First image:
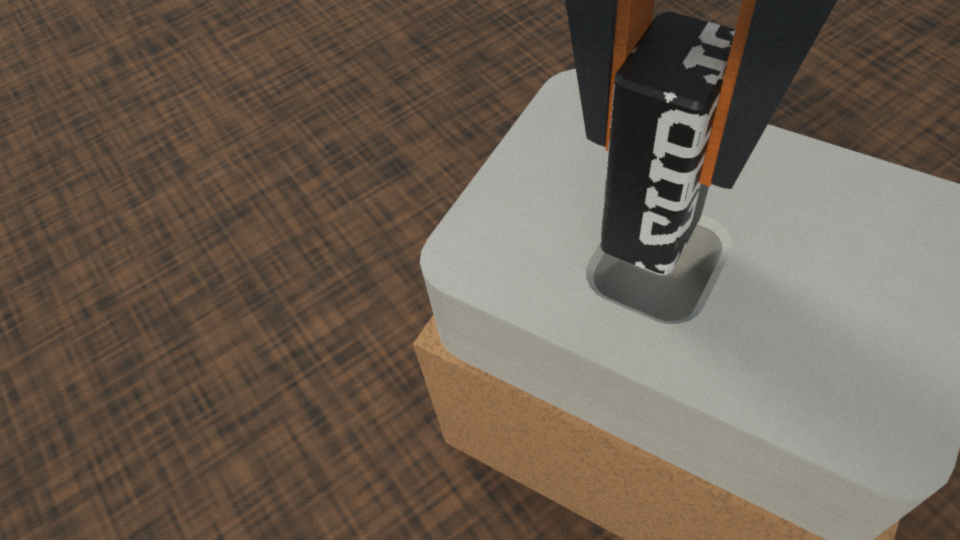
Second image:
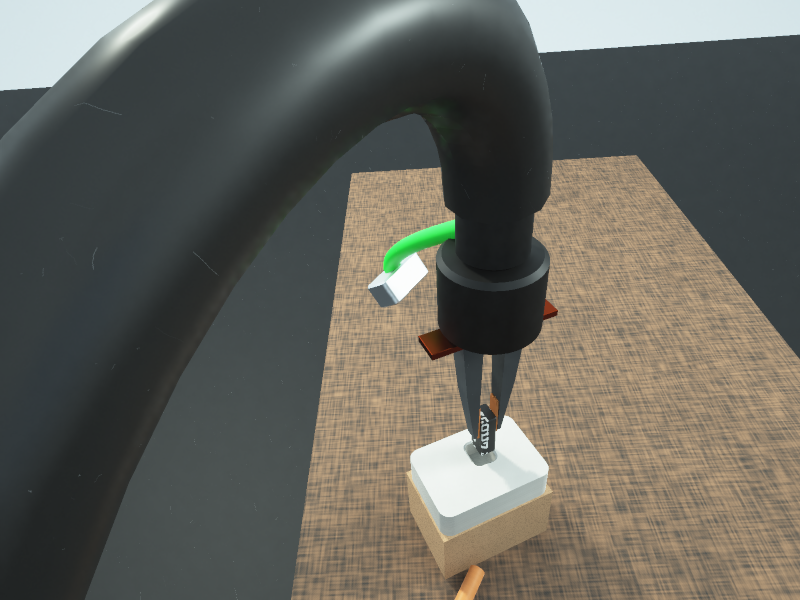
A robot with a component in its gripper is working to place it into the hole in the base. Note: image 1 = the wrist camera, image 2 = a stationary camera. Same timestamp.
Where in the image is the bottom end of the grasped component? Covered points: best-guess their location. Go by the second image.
x=483, y=445

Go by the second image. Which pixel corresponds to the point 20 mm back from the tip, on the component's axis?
x=483, y=431

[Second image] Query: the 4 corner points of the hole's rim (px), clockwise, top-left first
x=462, y=445, x=483, y=437, x=498, y=457, x=476, y=467

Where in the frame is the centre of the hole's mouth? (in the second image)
x=480, y=451

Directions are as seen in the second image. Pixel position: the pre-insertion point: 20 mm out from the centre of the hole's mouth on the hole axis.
x=480, y=437

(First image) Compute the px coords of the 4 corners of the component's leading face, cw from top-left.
x=637, y=189, x=699, y=212, x=665, y=276, x=601, y=250

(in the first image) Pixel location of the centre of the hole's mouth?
x=659, y=257

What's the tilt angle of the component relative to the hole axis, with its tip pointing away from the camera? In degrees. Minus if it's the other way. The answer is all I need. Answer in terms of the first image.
0.1

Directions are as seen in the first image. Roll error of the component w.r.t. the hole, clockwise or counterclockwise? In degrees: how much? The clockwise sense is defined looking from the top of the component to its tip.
0.0 degrees

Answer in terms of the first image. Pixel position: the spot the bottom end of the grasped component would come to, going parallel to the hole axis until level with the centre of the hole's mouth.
x=647, y=252

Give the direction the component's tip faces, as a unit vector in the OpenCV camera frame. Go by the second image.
[0.07, 0.78, 0.62]

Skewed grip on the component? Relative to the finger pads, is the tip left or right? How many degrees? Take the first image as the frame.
Left, 0.2 degrees

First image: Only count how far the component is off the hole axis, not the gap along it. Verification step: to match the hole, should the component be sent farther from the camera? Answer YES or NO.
NO

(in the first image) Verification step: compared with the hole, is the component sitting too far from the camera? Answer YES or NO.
YES

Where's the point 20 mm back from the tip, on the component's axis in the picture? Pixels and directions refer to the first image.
x=663, y=162

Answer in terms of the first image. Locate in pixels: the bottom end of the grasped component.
x=650, y=231

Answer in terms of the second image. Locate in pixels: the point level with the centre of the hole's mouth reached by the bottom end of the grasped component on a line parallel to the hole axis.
x=482, y=450

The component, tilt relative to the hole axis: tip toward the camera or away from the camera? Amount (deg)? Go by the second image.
Away, 0.1 degrees
